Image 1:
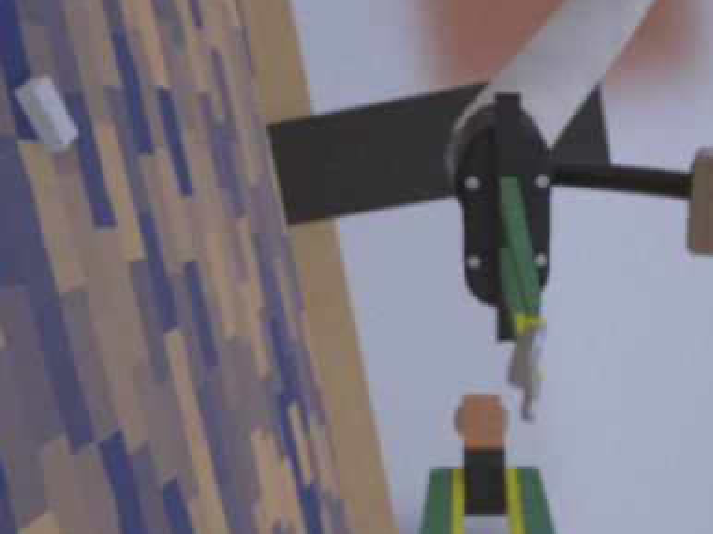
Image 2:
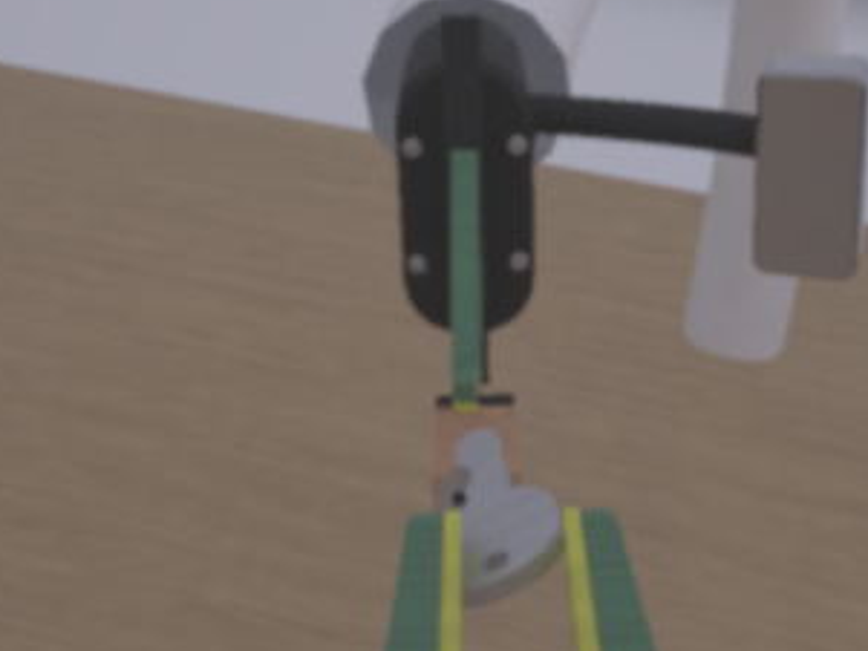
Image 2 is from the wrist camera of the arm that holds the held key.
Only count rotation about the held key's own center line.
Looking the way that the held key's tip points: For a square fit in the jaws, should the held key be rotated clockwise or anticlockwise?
clockwise
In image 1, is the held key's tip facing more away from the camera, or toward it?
toward
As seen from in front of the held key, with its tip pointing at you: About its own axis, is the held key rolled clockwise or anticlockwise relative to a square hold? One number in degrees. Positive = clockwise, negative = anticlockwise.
23
